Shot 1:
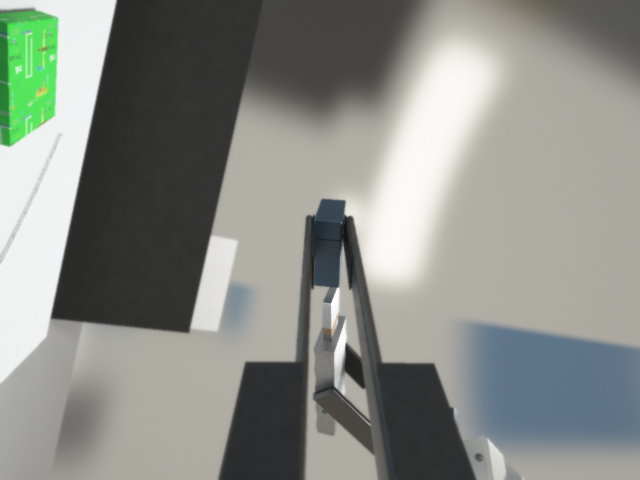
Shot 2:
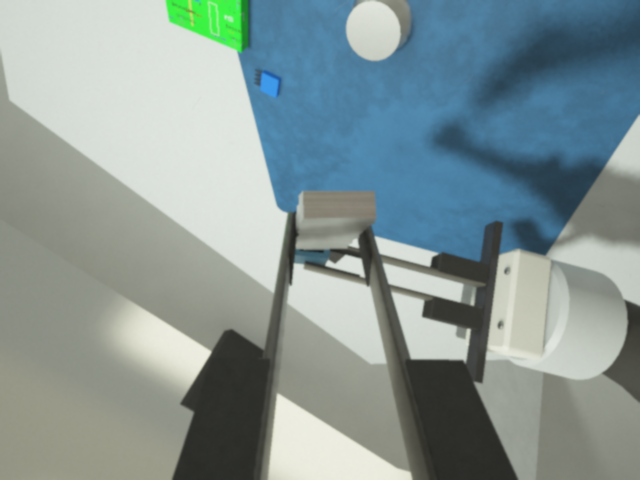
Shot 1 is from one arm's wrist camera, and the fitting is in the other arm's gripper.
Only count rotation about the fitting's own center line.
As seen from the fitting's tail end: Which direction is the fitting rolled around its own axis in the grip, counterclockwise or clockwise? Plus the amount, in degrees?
2° counterclockwise

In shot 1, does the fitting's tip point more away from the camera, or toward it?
toward

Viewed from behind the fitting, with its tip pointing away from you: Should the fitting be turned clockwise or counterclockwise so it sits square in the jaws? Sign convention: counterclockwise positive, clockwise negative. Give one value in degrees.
-2
